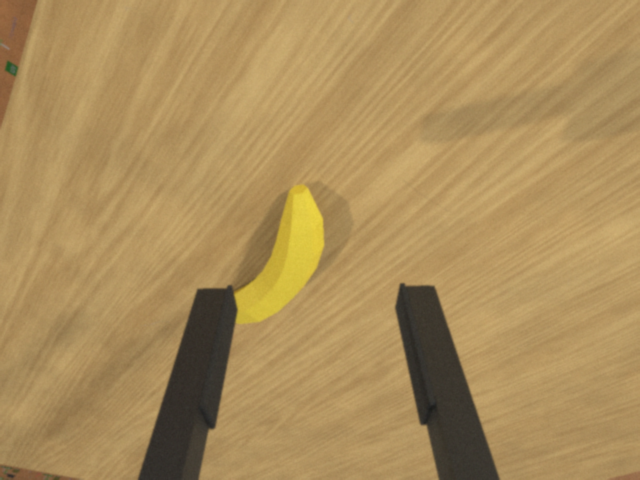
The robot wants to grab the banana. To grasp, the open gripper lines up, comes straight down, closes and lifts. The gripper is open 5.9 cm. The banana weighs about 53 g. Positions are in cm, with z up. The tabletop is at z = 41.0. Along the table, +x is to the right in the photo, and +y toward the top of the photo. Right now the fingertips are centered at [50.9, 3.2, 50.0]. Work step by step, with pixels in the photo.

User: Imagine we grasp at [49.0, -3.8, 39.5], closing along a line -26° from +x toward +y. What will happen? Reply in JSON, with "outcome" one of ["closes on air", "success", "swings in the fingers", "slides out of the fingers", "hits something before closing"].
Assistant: Open fingertips: [247, 233] and [325, 260]
Their height above the table: -1.5 cm
Way in: a finger hits the table at [331, 269].
Answer: {"outcome": "hits something before closing"}
